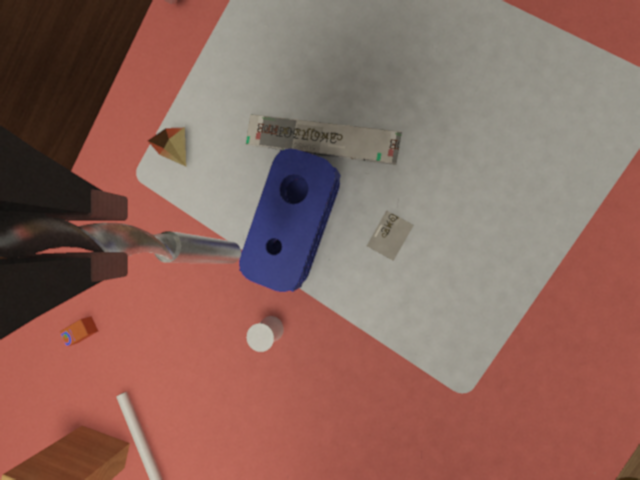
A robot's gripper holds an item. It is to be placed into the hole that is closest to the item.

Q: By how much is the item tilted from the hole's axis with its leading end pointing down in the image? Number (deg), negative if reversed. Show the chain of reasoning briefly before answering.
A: Leading end at (231, 252)
50 mm back along its center line: (175, 247)
If it were straight, that would be at (179, 256)
The difference has a component of 9.3 px up in the image
At about 2.48 px/mm, that's 9.3 / 2.48 = 3.8 mm
Its back end leans asin(3.8 / 50) = 4° that way, so its leading end points down in the image
Answer: 4

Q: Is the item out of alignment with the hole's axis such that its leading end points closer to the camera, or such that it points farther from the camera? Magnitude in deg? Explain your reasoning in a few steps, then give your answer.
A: Leading end at (231, 252)
50 mm back along its center line: (175, 247)
If it were straight, that would be at (179, 256)
The difference has a component of 4.1 px farther from the camera
At about 2.28 px/mm, that's 4.1 / 2.28 = 1.8 mm
Its back end leans asin(1.8 / 50) = 2° that way, so its leading end points closer to the camera
Answer: 2 degrees closer

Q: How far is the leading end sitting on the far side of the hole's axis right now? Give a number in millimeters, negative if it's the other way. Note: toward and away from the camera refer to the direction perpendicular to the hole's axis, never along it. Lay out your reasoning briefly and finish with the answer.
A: Leading end at (231, 252), hole at (273, 246)
Gap along the axis ≈ 66.4 mm
Pushed straight in, it lands at (269, 250)
Its miss has a component of 4.3 px farther from the camera
Scale that way ≈ 1.33 px/mm
Offset = 4.3 / 1.33 = 3.2 mm
Answer: 3.2

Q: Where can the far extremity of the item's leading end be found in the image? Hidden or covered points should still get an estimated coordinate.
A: (223, 253)

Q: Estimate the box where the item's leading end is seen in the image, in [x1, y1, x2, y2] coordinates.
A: [223, 243, 239, 261]

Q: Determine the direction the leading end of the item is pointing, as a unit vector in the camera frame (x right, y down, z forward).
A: [0.20, 0.07, 0.98]

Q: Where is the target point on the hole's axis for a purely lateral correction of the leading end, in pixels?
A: (236, 248)

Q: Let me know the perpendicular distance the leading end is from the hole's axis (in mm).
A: 3.9
